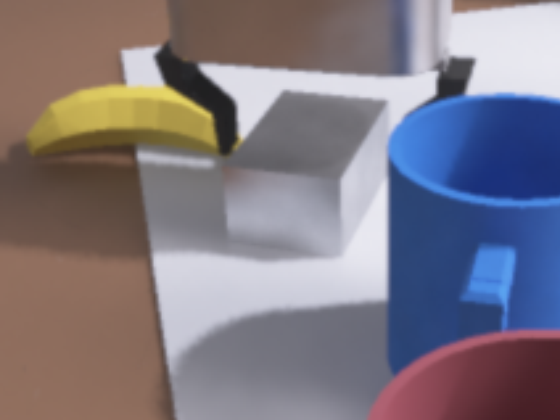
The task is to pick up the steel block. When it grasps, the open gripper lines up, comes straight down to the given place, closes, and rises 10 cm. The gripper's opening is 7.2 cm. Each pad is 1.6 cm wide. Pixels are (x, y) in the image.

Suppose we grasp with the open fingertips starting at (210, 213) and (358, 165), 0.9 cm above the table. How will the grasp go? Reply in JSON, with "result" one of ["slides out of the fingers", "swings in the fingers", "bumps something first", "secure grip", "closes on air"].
{"result": "bumps something first"}
